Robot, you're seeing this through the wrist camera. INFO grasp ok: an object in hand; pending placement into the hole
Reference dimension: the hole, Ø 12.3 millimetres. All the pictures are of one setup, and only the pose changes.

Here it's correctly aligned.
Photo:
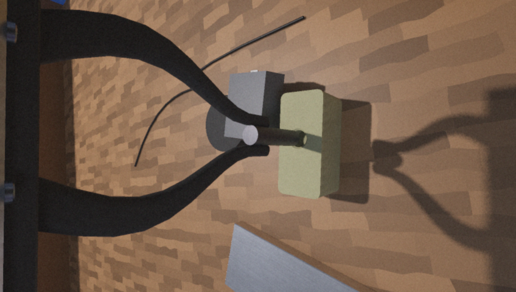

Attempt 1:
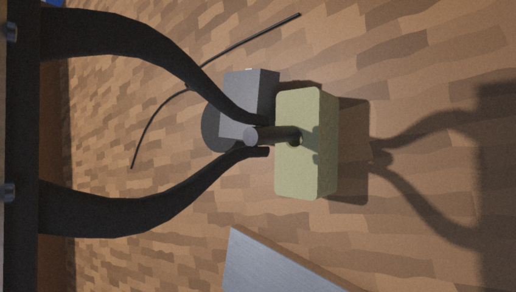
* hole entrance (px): (293, 138)

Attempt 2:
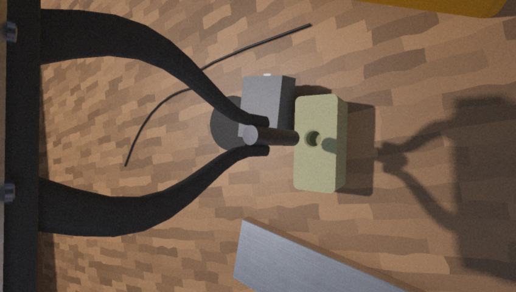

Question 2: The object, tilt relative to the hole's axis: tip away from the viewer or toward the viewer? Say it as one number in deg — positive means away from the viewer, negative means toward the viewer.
-7
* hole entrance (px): (313, 138)

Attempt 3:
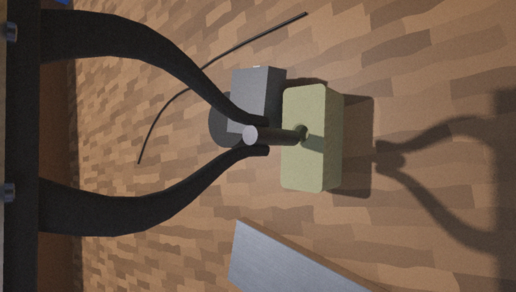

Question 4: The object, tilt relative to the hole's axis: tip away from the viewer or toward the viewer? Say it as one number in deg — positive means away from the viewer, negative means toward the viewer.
0
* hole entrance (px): (300, 133)

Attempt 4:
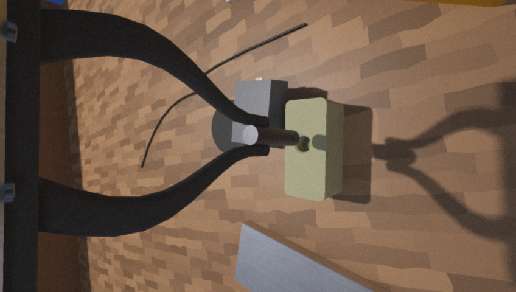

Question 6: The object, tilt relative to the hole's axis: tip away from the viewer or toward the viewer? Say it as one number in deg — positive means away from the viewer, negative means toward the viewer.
0
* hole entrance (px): (302, 144)

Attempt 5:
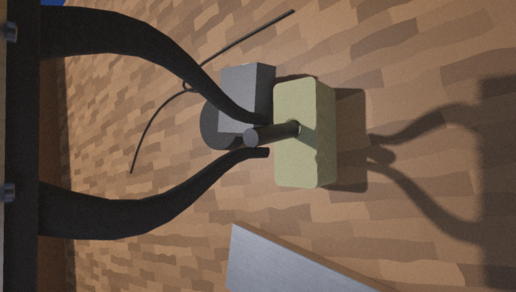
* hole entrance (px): (292, 128)

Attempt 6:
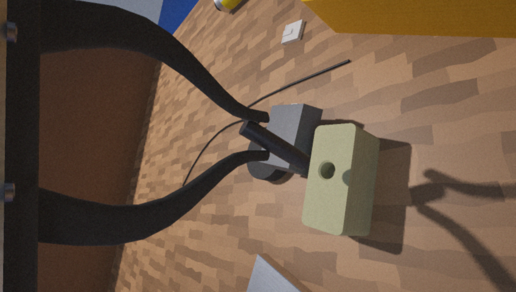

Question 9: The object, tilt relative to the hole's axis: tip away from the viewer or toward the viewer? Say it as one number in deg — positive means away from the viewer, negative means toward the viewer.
-20
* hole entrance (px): (326, 170)
